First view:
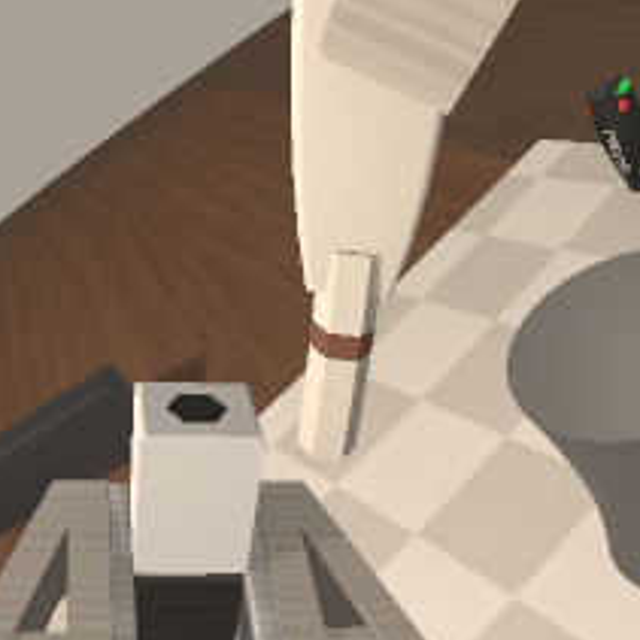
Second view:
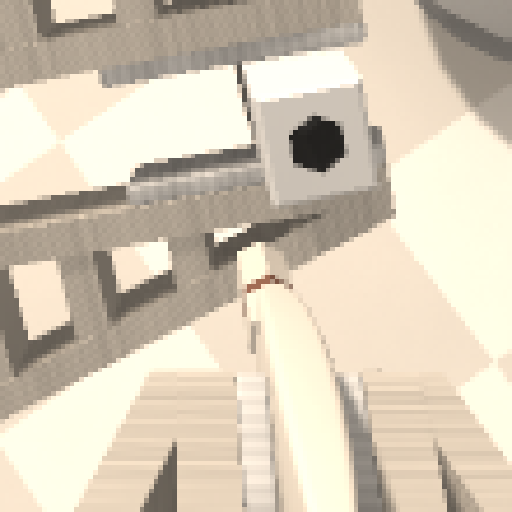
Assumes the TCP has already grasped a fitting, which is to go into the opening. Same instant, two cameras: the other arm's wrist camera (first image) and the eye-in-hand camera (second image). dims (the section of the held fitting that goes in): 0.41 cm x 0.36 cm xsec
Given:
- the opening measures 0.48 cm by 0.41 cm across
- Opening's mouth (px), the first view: (197, 408)
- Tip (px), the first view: (326, 446)
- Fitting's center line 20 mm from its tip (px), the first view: (361, 164)
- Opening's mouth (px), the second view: (317, 144)
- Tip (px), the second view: (259, 265)
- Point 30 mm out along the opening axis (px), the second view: (384, 291)
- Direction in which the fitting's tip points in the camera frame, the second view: [-0.03, -0.37, 0.93]
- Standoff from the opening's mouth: 0.7 mm
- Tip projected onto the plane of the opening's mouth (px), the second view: (258, 261)
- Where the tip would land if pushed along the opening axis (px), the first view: (324, 454)
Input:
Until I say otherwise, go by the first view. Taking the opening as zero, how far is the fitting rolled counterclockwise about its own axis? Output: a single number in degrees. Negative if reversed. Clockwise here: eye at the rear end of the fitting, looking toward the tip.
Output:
-13
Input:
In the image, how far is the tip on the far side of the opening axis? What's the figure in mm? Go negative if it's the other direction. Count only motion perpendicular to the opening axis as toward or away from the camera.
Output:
-4.0
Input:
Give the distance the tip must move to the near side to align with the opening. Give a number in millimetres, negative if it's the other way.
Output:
-4.0
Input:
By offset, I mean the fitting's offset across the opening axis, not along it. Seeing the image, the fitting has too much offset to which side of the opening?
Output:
The right
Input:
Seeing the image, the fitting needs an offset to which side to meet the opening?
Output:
The left
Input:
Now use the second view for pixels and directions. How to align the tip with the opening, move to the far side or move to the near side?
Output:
Near side
